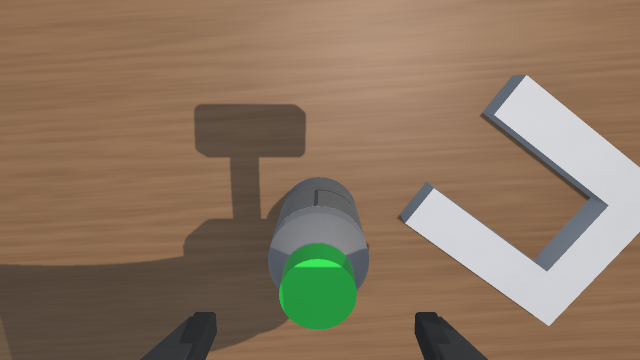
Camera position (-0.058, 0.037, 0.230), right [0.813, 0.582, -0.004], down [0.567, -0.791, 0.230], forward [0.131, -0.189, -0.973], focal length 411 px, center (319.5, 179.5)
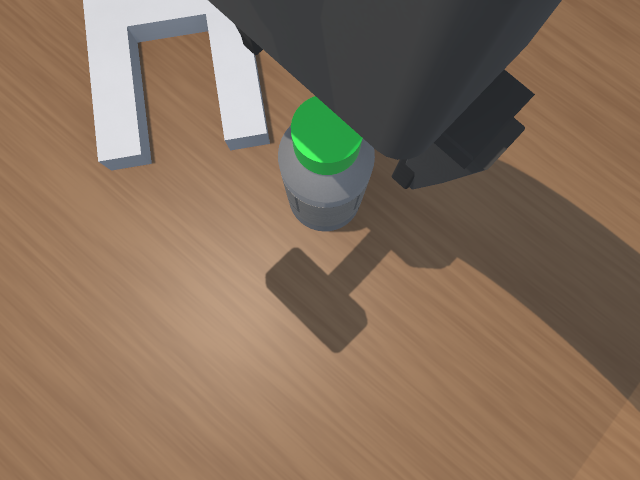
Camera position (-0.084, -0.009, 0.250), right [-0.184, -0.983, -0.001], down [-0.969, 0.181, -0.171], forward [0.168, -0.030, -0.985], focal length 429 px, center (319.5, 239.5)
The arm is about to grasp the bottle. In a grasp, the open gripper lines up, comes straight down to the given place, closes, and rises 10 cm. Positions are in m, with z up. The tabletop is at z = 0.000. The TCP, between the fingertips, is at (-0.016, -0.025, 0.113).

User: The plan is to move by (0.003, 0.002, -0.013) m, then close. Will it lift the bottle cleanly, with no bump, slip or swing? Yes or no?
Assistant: No

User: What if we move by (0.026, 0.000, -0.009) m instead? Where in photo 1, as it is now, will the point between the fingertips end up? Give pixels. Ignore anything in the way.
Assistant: (375, 346)

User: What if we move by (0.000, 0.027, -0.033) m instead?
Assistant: (357, 222)
